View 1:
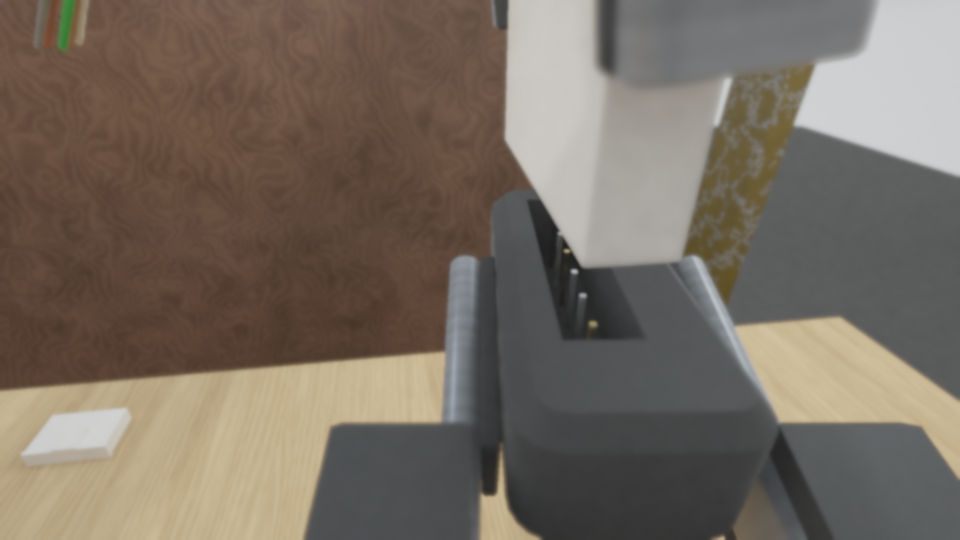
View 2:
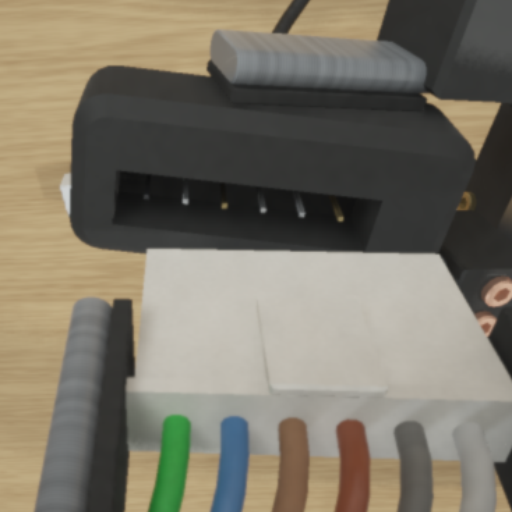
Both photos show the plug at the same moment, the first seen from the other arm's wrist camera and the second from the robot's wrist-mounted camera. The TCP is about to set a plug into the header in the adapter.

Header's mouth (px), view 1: (571, 251)
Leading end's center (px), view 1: (567, 184)
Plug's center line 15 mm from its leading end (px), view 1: (580, 46)
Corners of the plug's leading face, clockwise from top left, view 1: (505, 141), (559, 139), (679, 263), (582, 269)
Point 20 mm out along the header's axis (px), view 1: (587, 106)
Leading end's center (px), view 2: (287, 276)
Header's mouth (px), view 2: (244, 212)
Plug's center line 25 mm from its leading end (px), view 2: (315, 404)
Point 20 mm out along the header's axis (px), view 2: (255, 287)
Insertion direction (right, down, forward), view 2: [0.04, -0.60, 0.80]
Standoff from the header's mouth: 1.22 cm
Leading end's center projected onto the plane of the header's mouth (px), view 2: (278, 232)
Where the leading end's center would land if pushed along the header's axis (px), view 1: (558, 272)
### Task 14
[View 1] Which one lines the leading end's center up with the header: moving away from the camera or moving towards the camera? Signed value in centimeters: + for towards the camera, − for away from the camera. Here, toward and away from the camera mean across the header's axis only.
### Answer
-0.62
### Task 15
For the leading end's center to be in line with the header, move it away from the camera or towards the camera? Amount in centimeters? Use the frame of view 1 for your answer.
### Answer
Away, 0.62 cm
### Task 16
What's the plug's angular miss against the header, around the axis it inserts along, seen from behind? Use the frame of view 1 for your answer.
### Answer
6 degrees counterclockwise
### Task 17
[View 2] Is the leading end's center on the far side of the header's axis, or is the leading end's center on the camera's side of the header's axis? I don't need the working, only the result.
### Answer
Far side
